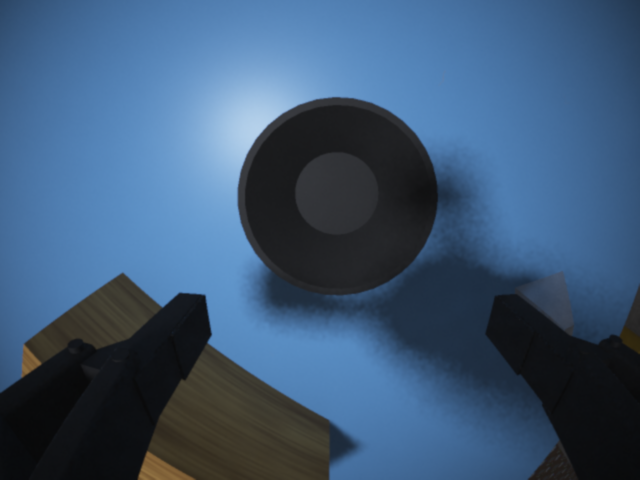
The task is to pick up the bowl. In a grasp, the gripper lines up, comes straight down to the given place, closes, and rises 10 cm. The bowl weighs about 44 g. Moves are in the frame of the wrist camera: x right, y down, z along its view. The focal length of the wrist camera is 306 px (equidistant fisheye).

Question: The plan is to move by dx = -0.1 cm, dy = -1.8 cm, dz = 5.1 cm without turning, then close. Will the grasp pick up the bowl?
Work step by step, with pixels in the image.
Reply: Open fingertips: [242, 253] and [437, 256]
Their height above the table: 1.9 cm
Way in: clear.
The fingers overlap it by 0.8 cm from their tips.
Width at the pads: 7.7 cm
Once gripped, the pads press on it about 30° from head-on.
Weight: about 44 g
Center of mass: [337, 196], 2.8 cm horizontally from the middle of where it's gripped
The pads can hold that.
Answer: Yes.

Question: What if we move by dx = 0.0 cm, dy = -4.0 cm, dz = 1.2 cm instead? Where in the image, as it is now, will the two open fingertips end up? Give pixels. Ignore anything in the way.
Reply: [218, 199] and [476, 204]

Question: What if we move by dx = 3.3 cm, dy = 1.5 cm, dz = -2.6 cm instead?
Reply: [303, 399] and [594, 362]

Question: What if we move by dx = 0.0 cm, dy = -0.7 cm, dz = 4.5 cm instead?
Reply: [242, 278] and [443, 280]

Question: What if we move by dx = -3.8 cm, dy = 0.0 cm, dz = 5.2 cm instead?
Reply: [176, 287] and [363, 294]
